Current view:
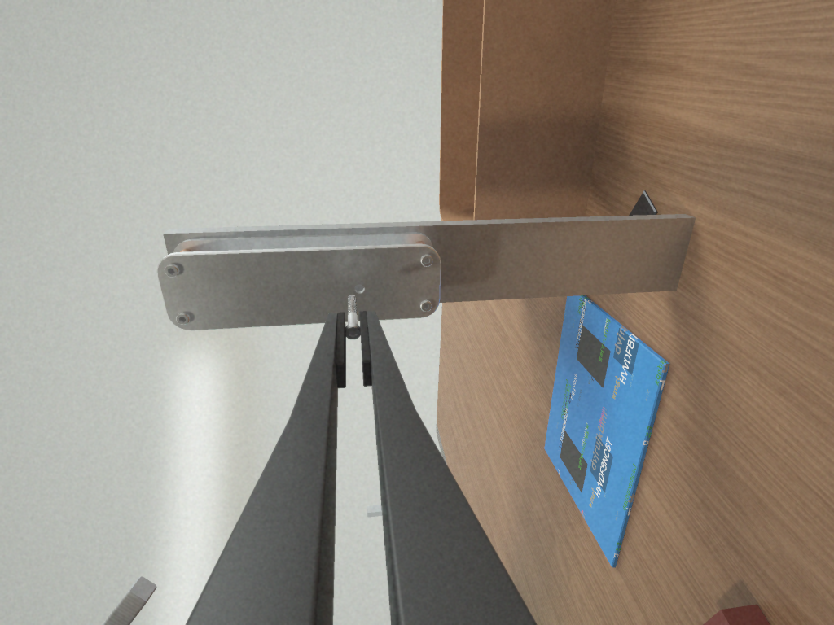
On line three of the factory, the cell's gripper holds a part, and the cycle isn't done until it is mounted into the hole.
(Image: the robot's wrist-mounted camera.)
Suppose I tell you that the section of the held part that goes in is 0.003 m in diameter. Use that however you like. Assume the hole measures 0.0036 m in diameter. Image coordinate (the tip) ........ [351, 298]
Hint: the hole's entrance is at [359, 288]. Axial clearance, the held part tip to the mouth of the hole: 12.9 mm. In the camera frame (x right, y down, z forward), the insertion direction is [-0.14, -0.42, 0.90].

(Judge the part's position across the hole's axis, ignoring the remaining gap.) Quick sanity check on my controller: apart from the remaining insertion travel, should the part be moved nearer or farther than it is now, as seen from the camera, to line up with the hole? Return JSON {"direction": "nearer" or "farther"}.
{"direction": "farther"}

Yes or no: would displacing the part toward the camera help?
No

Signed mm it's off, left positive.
3 mm

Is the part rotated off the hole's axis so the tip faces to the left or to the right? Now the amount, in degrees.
0 degrees
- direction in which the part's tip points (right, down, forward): [-0.14, -0.42, 0.90]
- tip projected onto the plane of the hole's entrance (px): [351, 284]
